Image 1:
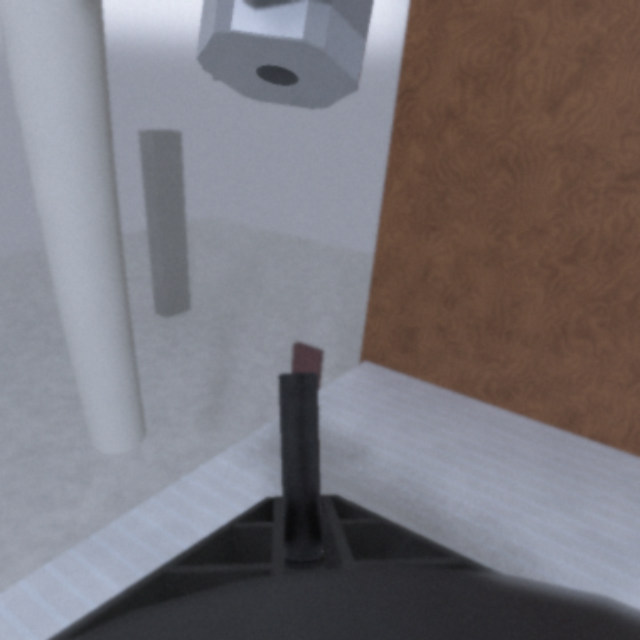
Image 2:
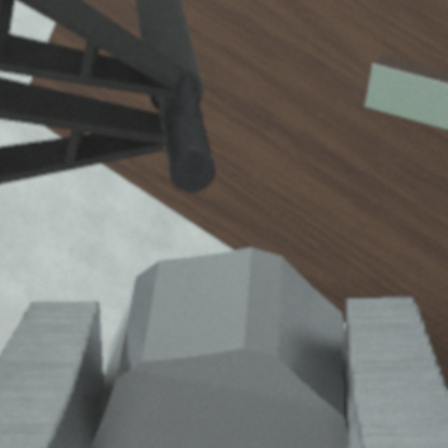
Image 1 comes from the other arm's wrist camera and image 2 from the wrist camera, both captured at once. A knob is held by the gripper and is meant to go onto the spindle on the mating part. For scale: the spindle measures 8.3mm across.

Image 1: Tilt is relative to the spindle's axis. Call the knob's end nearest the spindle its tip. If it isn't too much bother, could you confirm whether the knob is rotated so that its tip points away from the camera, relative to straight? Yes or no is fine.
Yes

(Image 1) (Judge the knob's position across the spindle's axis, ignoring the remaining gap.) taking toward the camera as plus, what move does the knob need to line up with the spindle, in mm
-0.6 mm

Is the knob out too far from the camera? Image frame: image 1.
No

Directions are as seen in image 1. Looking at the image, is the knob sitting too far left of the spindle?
Yes

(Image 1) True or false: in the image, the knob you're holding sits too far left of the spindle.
True

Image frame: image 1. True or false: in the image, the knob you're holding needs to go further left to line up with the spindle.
False

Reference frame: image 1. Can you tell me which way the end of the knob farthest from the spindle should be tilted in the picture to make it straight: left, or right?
Left
